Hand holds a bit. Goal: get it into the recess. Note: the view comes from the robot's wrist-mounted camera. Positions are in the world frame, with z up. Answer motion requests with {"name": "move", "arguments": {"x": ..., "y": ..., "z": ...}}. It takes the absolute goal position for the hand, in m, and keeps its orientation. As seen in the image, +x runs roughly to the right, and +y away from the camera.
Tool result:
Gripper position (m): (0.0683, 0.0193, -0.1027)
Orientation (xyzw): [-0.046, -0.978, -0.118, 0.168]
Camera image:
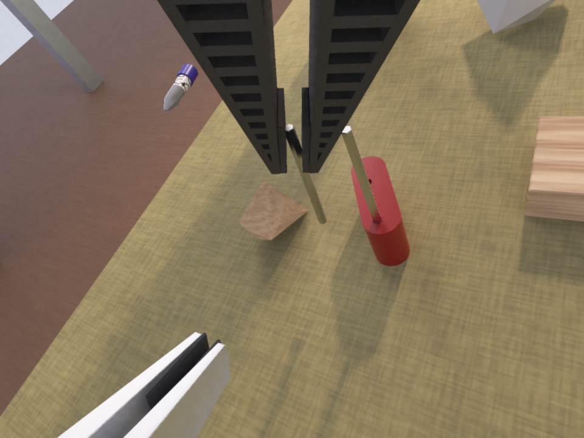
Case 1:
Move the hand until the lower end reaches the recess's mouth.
{"name": "move", "arguments": {"x": 0.0937, "y": 0.0359, "z": -0.1030}}

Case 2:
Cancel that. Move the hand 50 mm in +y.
{"name": "move", "arguments": {"x": 0.0683, "y": 0.0693, "z": -0.1027}}
